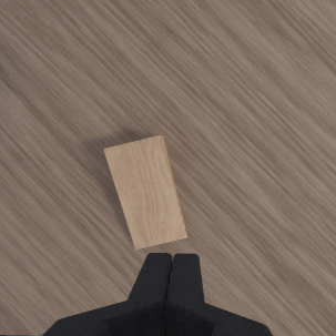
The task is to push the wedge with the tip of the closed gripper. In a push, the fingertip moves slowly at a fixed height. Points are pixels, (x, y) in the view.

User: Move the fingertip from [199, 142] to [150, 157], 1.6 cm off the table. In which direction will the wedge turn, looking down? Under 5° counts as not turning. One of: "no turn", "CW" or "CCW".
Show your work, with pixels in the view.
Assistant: In the view, it goes mostly left.
The center of mass is at [144, 180].
The push's line passes above the center of mass.
Pushing left, above the center of mass, turns it counterclockwise.
Answer: CCW
